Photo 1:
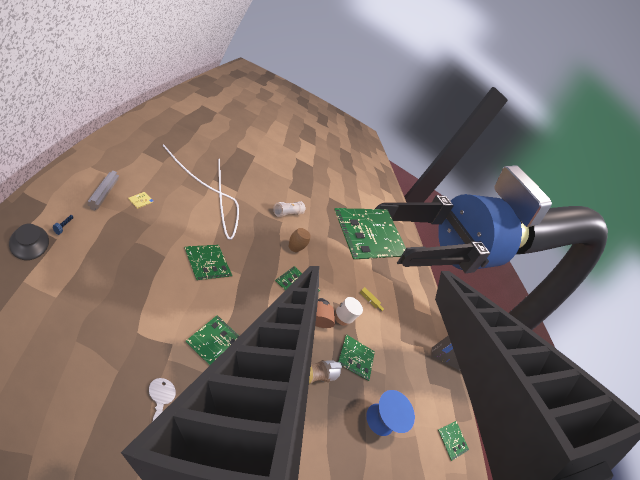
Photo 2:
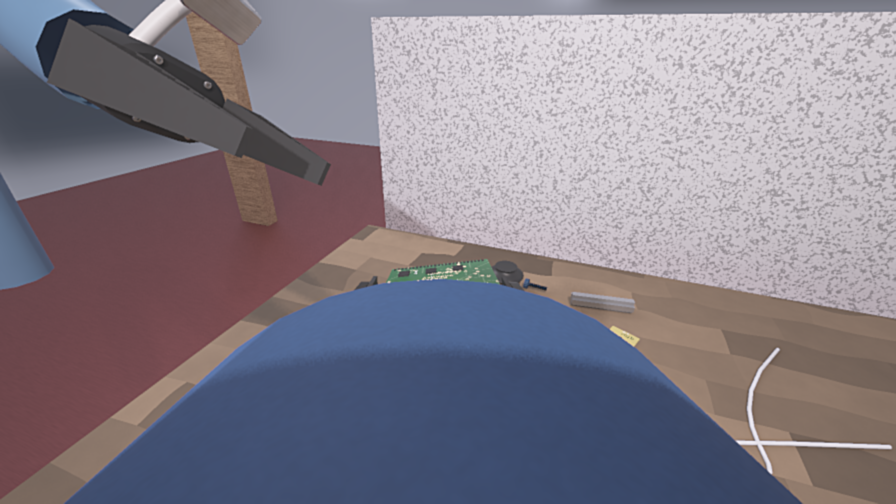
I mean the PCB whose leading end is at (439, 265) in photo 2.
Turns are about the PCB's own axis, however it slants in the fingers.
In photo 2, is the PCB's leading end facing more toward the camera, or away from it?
Away

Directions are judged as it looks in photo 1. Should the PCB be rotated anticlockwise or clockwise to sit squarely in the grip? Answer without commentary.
Anticlockwise

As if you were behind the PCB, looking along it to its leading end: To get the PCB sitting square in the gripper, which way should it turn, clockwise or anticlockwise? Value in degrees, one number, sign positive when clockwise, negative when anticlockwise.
6.8

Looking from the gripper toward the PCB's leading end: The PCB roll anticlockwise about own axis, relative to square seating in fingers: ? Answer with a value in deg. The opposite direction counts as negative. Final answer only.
6.8
